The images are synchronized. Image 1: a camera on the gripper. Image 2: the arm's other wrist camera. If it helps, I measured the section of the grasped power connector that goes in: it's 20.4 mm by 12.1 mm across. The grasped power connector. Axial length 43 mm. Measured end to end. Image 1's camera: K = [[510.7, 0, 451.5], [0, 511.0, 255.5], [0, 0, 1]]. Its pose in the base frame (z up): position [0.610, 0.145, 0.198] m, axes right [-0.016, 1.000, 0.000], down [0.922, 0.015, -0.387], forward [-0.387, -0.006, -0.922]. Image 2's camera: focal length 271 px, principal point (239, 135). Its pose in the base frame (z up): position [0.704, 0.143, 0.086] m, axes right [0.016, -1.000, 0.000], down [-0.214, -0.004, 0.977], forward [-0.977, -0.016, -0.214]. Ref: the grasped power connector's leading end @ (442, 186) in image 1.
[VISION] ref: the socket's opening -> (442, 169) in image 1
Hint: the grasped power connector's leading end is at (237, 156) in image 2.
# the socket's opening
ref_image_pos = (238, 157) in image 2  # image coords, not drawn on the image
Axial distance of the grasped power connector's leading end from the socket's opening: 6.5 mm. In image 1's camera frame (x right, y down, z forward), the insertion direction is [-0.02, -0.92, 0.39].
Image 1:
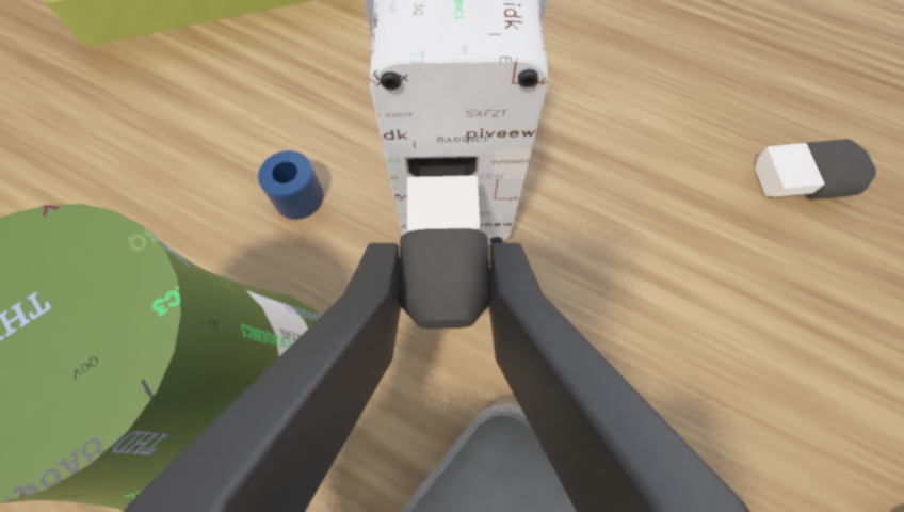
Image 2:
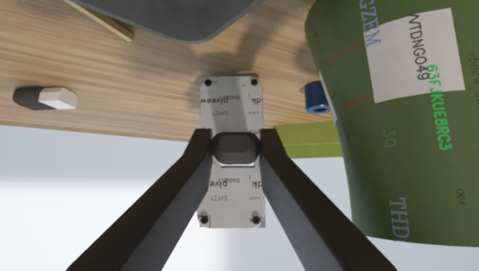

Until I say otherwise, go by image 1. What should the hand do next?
It's lined up and straight, so slide it straight in.
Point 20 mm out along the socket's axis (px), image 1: (443, 226)
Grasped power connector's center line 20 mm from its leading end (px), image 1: (444, 246)
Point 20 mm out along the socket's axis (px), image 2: (237, 152)
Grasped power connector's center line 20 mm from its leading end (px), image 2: (236, 151)
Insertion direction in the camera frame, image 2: [0.02, 0.21, 0.98]
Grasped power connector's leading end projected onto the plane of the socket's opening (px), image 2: (237, 157)
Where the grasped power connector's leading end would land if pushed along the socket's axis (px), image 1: (442, 168)
